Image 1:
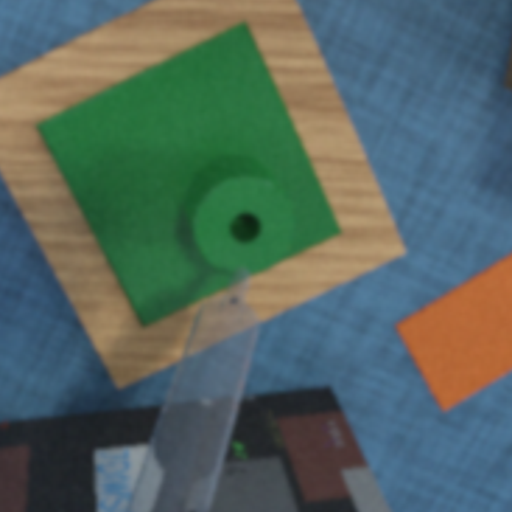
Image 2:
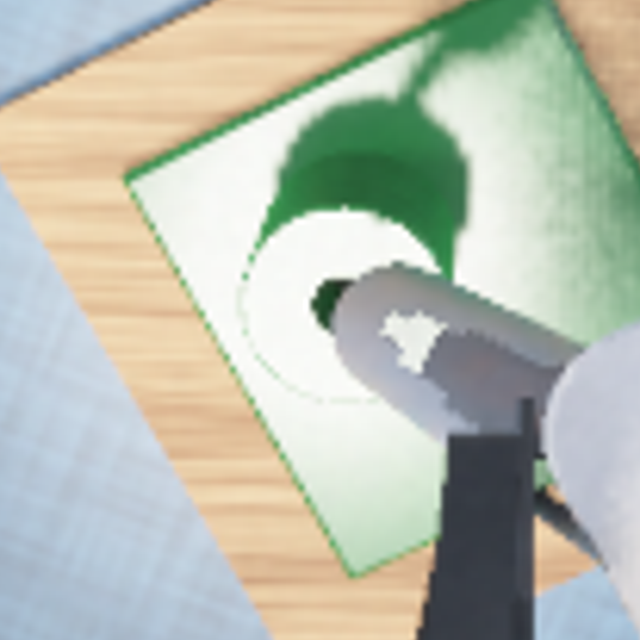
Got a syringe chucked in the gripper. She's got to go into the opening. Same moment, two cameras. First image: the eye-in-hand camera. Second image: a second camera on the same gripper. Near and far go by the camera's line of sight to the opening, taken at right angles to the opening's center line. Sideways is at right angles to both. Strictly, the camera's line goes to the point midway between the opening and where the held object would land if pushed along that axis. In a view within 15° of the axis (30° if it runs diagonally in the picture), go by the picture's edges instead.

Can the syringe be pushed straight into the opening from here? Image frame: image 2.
No. Tilt the syringe's rear end 13 degrees left and 15 degrees away from the camera, pivoting on its tip. Move the syringe 1 mm left and 5 mm away from the camera. Then push it straight in.
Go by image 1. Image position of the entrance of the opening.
(245, 228)
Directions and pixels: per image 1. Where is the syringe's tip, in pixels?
(242, 274)
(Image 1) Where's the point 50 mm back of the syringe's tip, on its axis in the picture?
(181, 467)
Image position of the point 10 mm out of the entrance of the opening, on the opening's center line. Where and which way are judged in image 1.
(254, 246)
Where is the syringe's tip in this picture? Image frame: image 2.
(356, 303)
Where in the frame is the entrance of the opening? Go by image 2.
(344, 306)
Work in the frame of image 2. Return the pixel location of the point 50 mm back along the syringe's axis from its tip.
(522, 404)
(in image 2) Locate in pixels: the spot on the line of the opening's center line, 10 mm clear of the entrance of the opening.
(334, 347)
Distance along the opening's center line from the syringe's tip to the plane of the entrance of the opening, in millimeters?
12 mm
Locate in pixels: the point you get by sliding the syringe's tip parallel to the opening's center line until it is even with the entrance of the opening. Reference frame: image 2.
(367, 257)
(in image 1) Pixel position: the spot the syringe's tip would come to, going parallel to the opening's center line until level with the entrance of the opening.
(232, 252)
